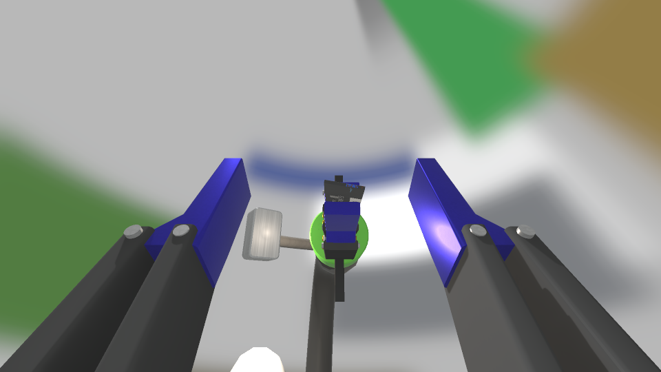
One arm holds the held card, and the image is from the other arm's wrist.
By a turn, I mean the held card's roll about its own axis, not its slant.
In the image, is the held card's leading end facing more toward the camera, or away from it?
toward
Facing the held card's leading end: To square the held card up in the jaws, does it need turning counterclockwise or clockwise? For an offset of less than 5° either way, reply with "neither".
counterclockwise
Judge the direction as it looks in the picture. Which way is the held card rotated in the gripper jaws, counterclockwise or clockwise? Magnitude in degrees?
clockwise, 10°
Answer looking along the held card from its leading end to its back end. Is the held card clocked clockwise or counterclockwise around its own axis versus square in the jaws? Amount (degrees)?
clockwise, 10°
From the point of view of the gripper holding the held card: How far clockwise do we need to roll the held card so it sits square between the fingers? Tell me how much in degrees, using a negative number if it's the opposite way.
10
